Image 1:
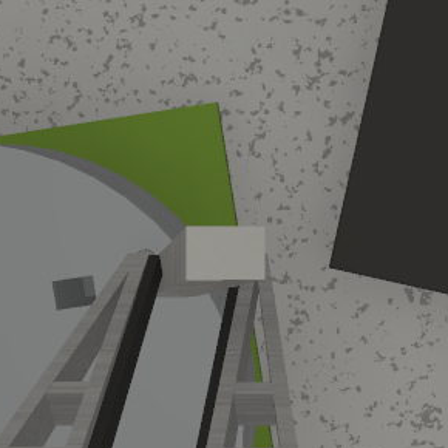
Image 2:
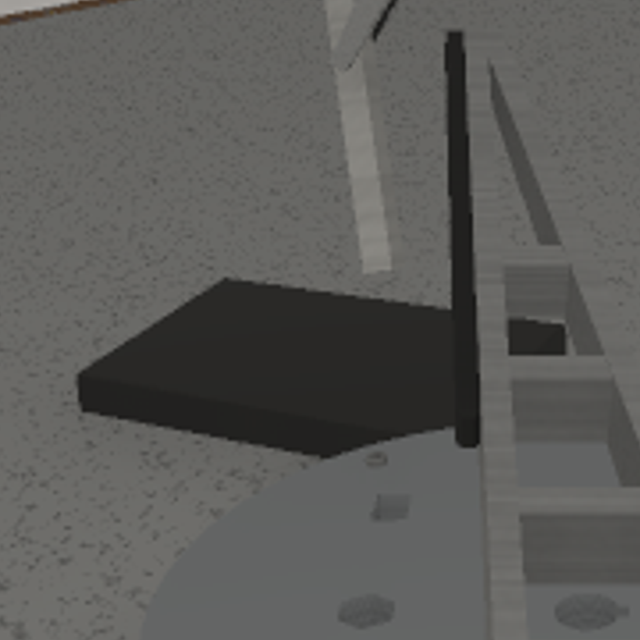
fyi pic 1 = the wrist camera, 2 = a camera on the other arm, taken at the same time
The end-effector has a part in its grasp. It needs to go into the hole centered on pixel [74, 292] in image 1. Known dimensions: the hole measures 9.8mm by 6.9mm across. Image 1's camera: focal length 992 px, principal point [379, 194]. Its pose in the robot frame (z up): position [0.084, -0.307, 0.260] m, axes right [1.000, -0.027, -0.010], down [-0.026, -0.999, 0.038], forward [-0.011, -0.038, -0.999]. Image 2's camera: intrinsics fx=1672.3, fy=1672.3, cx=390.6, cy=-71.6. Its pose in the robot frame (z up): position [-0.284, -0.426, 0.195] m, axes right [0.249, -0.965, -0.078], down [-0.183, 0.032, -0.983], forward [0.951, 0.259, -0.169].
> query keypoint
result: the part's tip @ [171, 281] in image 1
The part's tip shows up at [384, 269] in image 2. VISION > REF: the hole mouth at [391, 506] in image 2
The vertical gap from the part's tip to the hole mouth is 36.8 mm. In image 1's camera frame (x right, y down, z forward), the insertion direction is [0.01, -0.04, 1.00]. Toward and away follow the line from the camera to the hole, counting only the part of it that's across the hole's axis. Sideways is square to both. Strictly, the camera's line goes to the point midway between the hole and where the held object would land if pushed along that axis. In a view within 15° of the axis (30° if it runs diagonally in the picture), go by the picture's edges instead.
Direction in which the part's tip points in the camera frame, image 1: [-0.28, 0.12, 0.95]
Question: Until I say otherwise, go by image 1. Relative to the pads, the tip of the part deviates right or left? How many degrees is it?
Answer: Left, 16.7°
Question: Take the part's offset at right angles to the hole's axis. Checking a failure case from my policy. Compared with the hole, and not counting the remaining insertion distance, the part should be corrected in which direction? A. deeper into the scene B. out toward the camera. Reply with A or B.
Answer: A
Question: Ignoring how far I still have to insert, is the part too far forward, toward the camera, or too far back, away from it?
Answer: It's too far forward.
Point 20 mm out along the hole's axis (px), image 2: [383, 412]
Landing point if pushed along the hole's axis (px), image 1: [205, 261]
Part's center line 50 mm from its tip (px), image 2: [351, 37]
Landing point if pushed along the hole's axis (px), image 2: [398, 430]
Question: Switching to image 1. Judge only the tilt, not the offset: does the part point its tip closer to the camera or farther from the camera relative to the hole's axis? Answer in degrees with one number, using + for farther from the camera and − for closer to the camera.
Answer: +19.2
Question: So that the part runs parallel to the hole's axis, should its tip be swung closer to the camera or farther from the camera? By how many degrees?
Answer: Closer, 19.2°
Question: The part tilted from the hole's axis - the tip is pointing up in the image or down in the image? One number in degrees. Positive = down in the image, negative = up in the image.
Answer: +1.1
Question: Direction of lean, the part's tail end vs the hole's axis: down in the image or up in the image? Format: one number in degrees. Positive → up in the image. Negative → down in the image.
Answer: +1.1
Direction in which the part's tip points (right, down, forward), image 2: [0.15, 0.98, -0.16]
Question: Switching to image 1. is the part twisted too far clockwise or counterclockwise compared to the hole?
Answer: clockwise
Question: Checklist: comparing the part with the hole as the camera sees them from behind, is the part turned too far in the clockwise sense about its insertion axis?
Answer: Yes
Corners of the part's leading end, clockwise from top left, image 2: [363, 273], [377, 269], [405, 265], [392, 269]
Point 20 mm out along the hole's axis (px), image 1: [44, 305]
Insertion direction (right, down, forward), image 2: [0.08, 0.98, 0.17]
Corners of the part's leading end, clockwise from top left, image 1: [147, 265], [194, 264], [194, 296], [147, 297]
